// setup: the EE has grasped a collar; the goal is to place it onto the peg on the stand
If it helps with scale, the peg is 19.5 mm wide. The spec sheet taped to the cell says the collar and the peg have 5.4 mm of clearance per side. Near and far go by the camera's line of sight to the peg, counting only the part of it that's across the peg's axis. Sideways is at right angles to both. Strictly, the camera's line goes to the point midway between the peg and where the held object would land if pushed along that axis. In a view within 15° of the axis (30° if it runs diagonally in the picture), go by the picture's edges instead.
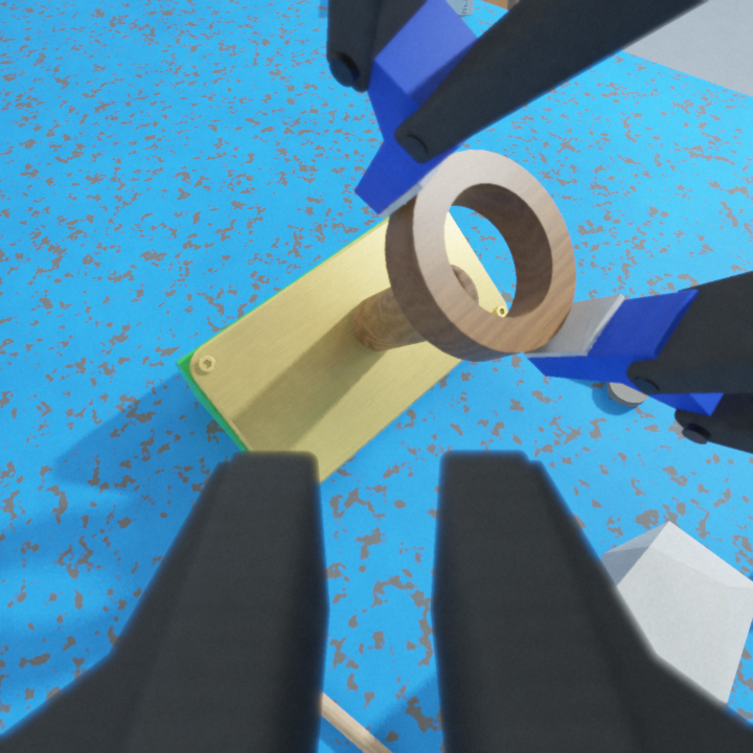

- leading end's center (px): [467, 267]
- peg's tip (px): [452, 297]
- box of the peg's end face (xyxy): [426, 269, 476, 326]
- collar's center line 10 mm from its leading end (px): [496, 252]
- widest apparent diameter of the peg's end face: 59 px
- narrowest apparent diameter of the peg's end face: 50 px
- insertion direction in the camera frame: [-0.38, 0.06, 0.92]
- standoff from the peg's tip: 14.8 mm
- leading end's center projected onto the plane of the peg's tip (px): [436, 280]
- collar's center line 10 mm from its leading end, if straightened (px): [492, 256]
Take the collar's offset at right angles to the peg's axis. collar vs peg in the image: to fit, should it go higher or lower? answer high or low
low
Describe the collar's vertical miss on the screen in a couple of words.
Too far up
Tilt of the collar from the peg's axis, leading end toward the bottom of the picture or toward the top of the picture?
down
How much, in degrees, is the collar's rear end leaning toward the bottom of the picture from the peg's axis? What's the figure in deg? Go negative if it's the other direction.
-3
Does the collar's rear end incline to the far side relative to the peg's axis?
yes
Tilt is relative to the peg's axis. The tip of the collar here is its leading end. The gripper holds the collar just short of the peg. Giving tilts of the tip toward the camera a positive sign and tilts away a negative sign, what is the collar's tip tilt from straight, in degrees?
+8°
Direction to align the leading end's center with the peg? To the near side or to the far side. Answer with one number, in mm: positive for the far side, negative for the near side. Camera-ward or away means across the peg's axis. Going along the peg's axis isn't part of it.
2.6
